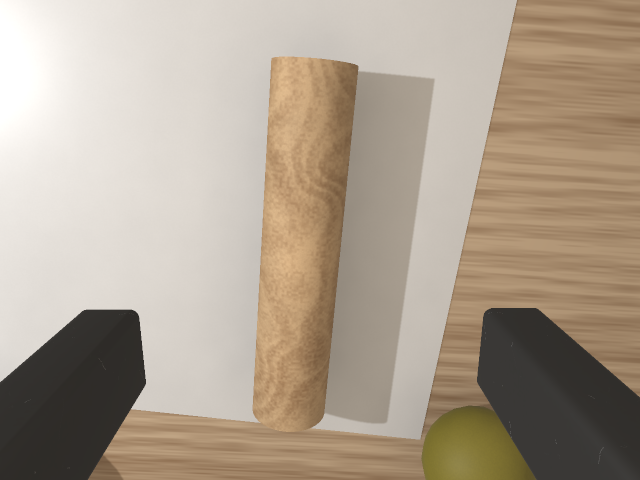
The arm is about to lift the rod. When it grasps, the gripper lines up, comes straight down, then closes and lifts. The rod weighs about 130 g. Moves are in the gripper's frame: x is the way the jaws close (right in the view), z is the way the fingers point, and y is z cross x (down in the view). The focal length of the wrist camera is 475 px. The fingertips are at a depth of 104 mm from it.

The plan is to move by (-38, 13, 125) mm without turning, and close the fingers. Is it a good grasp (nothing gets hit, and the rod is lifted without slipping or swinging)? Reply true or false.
false
